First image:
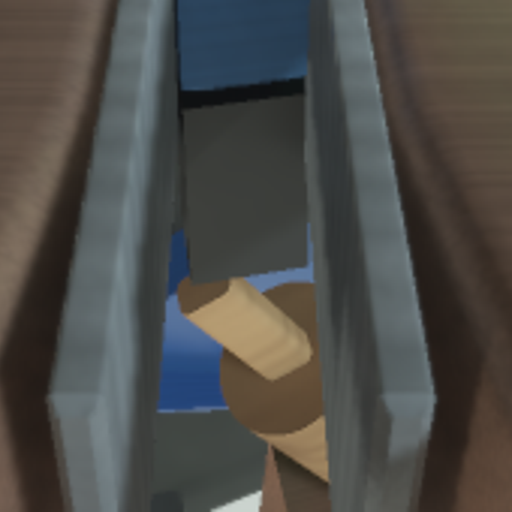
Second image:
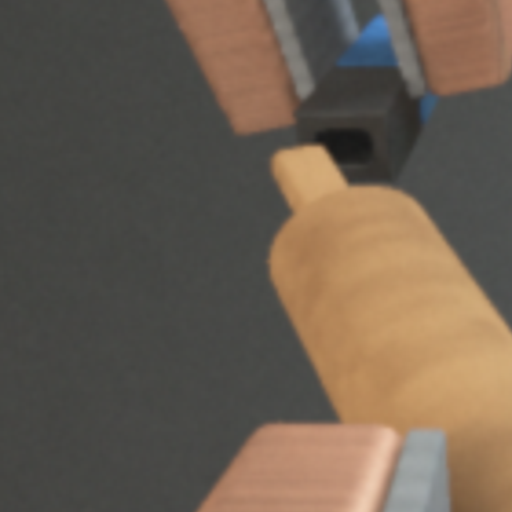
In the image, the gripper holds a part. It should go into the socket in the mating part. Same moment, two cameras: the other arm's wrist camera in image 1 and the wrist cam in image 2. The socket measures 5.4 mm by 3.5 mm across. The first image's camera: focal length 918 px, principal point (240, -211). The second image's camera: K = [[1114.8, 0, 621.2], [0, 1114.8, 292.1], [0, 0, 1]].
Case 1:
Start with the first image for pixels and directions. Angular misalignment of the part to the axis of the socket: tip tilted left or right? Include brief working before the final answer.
Tip at (203, 287)
20 mm back along its center line: (302, 368)
If it were straight, that would be at (209, 448)
The difference has a component of 96.0 px right
At about 10.9 px/mm, that's 96.0 / 10.9 = 8.8 mm
Its rear end leans asin(8.8 / 20) = 26° that way, so its tip points left
Answer: left
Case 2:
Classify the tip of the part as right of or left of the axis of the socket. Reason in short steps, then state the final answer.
Tip at (203, 287), socket at (242, 241)
Gap along the axis ≈ 4.1 mm
Pushed straight in, it lands at (201, 249)
Its miss has a component of 41.0 px left
Scale that way ≈ 12.5 px/mm
Offset = 41.0 / 12.5 = 3.3 mm
Answer: left
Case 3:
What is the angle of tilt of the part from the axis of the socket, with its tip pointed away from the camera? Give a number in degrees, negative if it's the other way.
-16
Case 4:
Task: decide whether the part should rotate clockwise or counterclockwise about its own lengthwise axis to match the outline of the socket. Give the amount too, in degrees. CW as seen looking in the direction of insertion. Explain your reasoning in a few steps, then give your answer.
Across its tip, its midline runs from (176, 301) to (229, 272)
Matched to the socket, that would run from (176, 300) to (229, 273)
So it's rolled about 2° clockwise
Answer: counterclockwise, 2°
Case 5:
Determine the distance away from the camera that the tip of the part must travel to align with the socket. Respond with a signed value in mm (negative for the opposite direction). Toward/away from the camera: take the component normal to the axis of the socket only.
0.6
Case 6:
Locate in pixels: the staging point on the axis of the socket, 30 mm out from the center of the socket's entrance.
(246, 481)
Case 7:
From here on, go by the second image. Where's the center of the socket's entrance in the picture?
(344, 148)
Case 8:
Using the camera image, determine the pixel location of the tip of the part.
(298, 162)
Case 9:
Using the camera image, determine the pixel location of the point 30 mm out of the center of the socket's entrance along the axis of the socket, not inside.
(254, 283)
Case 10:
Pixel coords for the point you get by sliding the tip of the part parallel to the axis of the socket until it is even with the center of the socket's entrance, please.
(309, 147)
